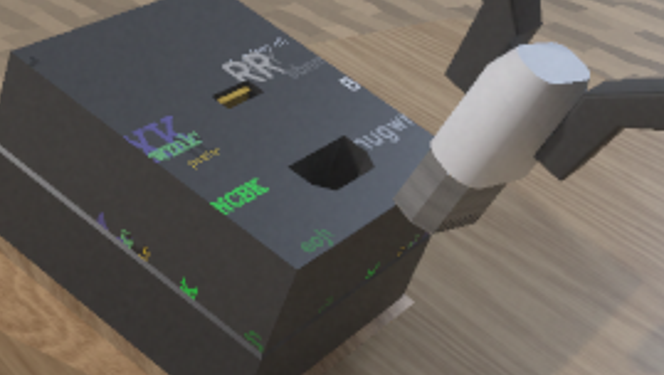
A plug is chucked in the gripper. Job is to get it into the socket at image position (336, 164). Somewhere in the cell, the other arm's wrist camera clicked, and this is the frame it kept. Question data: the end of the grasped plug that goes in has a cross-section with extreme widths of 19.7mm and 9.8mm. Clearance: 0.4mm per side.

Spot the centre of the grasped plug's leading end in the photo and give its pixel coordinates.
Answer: (438, 211)
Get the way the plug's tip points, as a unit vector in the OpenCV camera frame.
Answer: [-0.50, 0.70, 0.51]
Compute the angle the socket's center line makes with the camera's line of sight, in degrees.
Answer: 56
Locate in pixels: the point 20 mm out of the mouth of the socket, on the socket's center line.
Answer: (368, 86)
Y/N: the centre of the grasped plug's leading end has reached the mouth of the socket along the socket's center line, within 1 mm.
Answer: no
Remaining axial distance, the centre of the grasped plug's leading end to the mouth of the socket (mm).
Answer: 5.2 mm
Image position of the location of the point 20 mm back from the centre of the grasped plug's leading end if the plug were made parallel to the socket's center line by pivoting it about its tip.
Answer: (476, 132)
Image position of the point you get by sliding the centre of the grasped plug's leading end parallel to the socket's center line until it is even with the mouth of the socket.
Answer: (429, 230)
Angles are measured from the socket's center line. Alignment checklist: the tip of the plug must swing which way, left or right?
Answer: right
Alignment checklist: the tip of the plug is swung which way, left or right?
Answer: left
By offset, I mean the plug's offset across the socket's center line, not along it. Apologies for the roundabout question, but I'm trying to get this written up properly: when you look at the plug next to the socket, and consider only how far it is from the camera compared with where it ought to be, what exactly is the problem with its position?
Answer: It's too close to the camera
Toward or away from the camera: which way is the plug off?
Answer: Toward the camera
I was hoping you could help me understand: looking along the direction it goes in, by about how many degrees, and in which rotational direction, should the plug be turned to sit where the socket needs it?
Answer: 13° counterclockwise
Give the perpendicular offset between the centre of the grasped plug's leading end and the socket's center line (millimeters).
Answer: 24.0
